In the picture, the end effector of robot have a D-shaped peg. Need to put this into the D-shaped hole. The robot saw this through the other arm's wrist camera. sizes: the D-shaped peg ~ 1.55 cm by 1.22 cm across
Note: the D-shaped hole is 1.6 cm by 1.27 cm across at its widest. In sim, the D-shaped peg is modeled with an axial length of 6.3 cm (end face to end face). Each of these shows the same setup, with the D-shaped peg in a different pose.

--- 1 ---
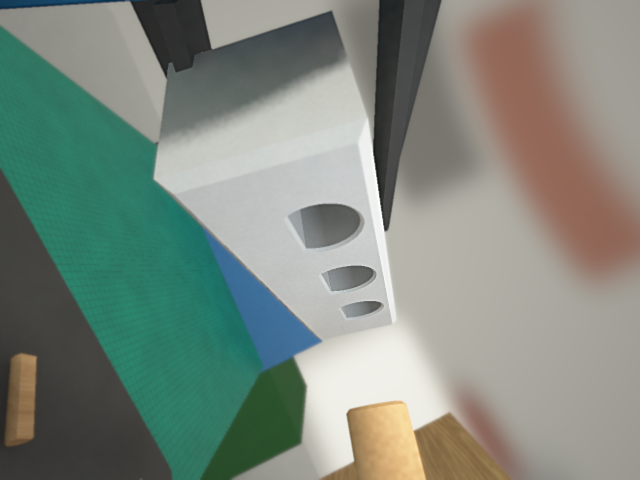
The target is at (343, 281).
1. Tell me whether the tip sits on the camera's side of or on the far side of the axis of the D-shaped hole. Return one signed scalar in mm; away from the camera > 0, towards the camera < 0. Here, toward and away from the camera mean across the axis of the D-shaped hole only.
0
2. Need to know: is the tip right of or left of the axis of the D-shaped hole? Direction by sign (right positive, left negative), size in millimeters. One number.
0
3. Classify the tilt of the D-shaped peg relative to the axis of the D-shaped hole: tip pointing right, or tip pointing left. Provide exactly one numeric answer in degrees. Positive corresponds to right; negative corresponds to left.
0
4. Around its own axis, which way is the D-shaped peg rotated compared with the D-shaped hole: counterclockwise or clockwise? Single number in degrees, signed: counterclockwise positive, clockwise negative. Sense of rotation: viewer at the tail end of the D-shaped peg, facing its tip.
0
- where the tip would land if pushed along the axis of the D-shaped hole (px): (344, 280)
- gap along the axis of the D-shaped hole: 30 mm

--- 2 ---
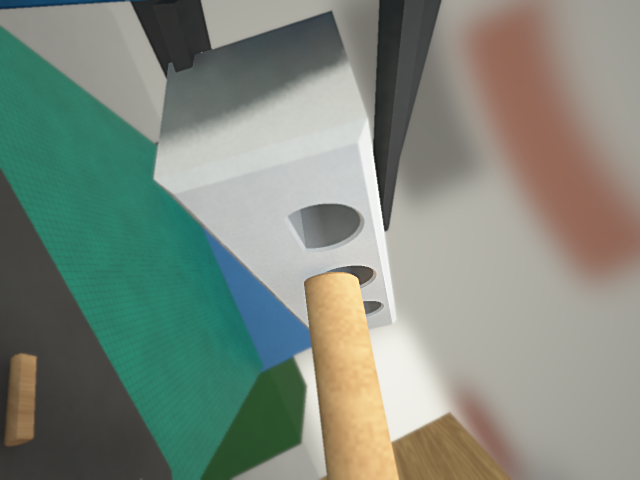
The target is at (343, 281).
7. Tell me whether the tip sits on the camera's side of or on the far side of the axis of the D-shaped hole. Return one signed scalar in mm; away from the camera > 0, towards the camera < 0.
-2
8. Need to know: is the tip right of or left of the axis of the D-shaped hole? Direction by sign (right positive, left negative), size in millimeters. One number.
-4
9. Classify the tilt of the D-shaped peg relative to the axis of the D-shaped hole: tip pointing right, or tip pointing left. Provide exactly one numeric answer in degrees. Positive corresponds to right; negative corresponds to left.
1
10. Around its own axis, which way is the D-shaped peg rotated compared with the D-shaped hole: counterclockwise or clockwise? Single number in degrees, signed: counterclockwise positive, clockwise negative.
4
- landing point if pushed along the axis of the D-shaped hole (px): (327, 280)
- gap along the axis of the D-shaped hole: 1 mm

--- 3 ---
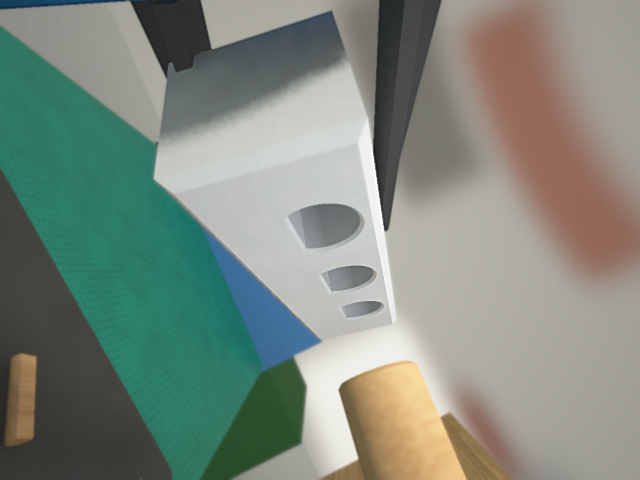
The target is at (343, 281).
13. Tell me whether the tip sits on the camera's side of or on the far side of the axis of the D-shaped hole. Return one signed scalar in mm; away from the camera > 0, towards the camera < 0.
-17
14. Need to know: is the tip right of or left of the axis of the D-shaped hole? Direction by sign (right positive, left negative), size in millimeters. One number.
2
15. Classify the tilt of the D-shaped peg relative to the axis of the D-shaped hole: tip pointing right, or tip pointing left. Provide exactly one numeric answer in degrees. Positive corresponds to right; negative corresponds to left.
-8
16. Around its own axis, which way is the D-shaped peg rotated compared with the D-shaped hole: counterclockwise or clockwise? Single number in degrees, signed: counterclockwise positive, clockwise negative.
23
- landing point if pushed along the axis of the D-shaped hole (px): (347, 249)
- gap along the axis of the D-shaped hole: 26 mm

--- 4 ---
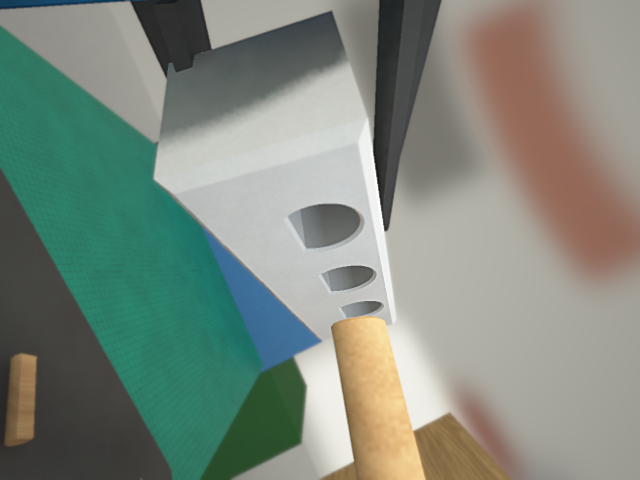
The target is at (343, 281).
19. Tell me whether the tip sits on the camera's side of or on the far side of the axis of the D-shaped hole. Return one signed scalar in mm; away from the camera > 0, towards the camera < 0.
0
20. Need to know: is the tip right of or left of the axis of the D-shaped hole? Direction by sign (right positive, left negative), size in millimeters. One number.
0
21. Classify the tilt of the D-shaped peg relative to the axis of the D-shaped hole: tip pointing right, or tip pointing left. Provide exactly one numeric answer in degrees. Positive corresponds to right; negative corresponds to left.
0
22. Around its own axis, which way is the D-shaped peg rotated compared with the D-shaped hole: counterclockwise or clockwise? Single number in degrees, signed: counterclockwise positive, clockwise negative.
0
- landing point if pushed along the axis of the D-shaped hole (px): (343, 281)
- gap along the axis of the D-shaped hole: 12 mm

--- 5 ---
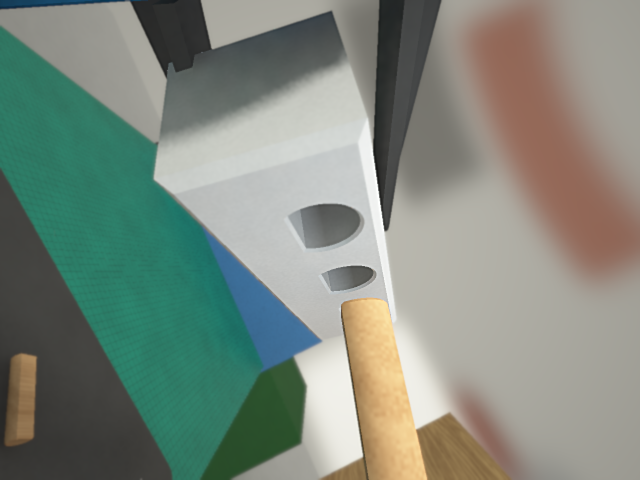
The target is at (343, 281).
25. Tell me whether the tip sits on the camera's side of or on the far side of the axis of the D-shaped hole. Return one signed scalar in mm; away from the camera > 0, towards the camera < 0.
4
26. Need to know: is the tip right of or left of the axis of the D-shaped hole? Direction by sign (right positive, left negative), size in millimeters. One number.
2
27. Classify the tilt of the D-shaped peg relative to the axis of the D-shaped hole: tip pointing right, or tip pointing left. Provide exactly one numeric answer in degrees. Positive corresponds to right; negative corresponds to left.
2
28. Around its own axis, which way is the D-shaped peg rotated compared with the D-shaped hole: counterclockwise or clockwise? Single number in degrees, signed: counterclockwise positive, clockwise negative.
-10
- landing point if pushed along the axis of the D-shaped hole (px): (352, 285)
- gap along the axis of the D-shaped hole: 6 mm

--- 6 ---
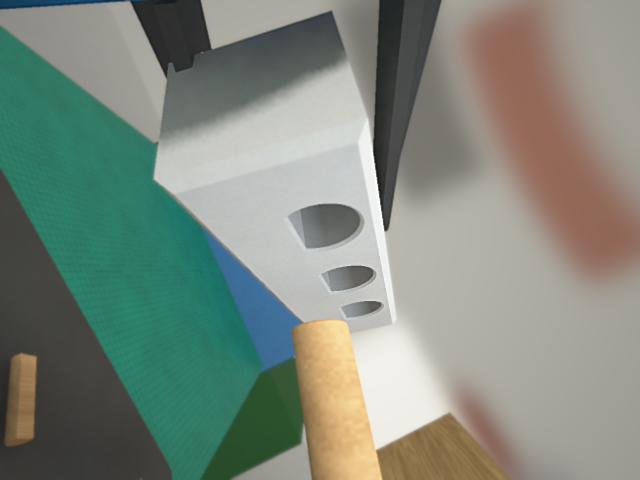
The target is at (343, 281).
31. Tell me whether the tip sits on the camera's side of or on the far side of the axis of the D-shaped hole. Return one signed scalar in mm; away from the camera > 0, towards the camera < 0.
1
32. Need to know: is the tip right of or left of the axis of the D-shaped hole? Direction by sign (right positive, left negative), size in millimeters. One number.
-9
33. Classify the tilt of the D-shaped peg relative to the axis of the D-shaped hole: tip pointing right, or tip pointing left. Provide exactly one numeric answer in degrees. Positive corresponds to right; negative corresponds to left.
-2
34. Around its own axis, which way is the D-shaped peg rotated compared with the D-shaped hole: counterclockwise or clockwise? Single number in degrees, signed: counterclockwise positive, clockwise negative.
3
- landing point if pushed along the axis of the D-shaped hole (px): (310, 289)
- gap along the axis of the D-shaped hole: 10 mm

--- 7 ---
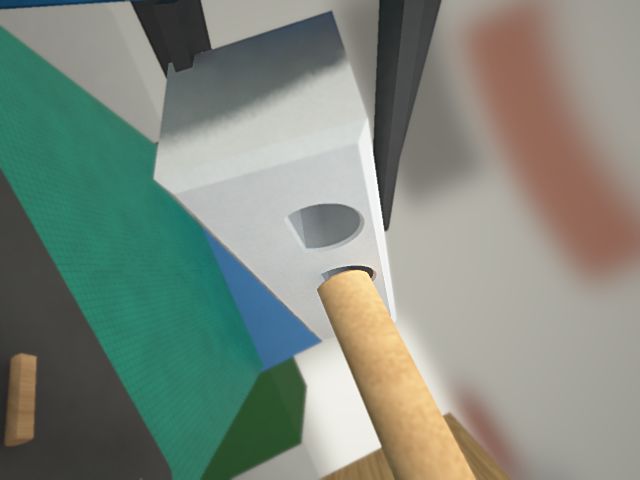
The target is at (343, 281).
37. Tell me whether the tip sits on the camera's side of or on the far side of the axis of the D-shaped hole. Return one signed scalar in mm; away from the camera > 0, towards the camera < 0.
-1
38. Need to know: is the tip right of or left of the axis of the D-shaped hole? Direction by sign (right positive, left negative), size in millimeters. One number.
-1
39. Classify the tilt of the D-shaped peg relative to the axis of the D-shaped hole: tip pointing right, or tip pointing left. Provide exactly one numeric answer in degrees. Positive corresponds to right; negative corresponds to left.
-12
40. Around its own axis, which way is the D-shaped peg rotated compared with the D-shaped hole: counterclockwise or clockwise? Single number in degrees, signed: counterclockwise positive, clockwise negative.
10
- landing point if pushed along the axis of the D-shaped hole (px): (339, 280)
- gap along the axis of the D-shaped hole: 2 mm

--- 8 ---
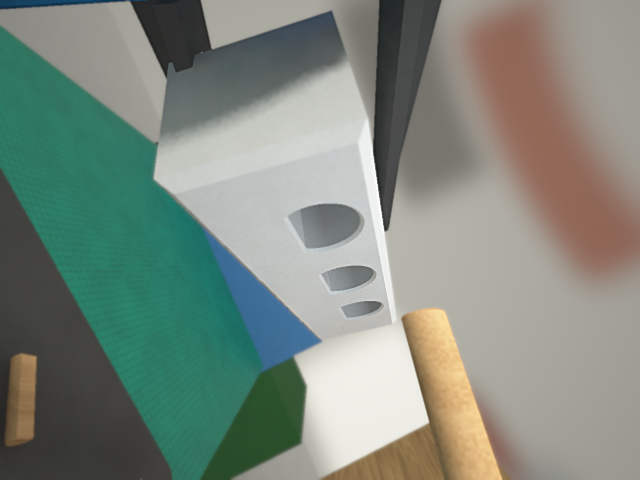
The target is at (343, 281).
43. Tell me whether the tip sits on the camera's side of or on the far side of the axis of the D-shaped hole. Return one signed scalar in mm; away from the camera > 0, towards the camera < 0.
26
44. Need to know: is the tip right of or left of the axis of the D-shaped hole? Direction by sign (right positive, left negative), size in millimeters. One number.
18
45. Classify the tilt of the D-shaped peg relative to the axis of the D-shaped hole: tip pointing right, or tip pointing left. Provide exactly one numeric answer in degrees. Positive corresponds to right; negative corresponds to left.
1
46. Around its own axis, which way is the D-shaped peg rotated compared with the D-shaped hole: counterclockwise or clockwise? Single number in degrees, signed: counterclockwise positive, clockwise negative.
13
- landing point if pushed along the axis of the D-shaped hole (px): (413, 297)
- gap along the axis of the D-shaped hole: 6 mm
